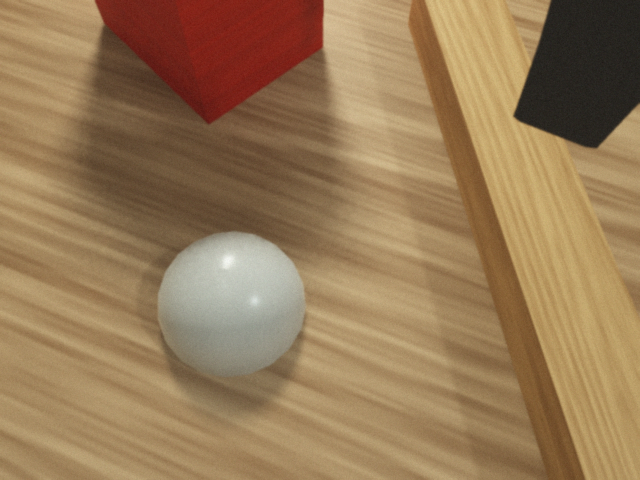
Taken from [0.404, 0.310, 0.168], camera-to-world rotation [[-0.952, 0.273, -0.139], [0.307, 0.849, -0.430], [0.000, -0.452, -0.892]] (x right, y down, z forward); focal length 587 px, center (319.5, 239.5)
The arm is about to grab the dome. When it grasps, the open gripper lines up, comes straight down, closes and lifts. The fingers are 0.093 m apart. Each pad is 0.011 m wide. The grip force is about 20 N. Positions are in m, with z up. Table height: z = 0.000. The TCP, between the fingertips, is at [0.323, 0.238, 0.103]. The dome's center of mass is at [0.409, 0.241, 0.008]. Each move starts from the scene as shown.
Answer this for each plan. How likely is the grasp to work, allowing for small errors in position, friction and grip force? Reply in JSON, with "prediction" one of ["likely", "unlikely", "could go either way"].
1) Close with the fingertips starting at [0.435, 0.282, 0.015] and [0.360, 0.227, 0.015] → {"prediction": "unlikely"}
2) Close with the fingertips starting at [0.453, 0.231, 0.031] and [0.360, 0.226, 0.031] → {"prediction": "unlikely"}
